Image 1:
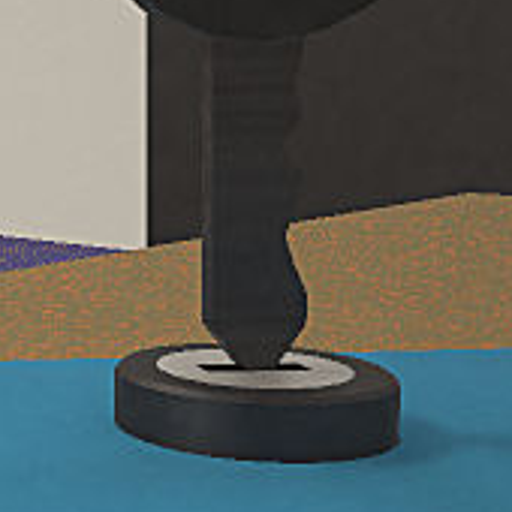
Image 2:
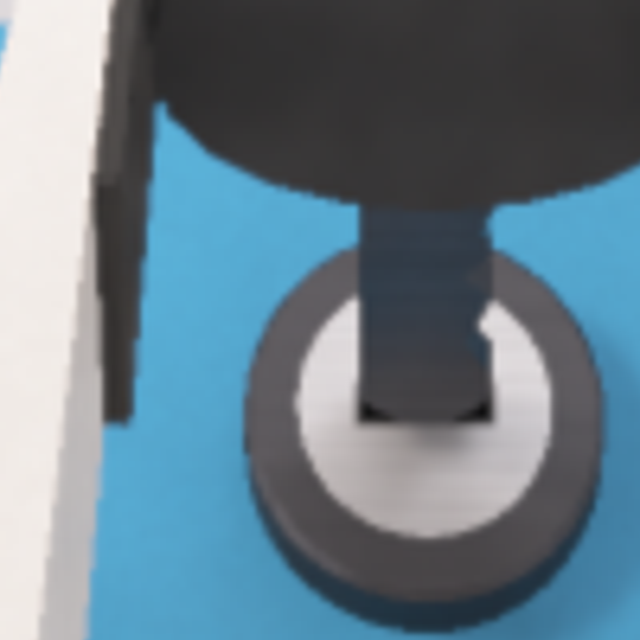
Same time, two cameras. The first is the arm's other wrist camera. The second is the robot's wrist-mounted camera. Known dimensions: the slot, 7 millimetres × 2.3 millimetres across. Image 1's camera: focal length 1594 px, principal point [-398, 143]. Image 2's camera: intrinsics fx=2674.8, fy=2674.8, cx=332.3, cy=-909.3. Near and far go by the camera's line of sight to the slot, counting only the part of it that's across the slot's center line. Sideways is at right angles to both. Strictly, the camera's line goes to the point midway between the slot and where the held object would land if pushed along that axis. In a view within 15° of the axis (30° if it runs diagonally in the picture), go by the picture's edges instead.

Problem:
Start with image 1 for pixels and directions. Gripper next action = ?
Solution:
It's lined up and straight, so guide it straight in.
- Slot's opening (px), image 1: [253, 368]
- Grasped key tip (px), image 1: [254, 366]
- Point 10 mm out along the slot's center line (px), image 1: [254, 223]
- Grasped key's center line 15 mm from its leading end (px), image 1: [255, 149]
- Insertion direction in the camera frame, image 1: [0.02, 1.00, 0.07]
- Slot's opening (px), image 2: [424, 403]
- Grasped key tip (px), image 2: [424, 406]
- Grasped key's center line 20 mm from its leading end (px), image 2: [432, 206]
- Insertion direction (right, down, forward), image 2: [0.00, 0.77, 0.64]
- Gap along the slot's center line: 0.2 mm
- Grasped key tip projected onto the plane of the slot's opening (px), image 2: [424, 407]
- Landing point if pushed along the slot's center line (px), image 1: [254, 368]
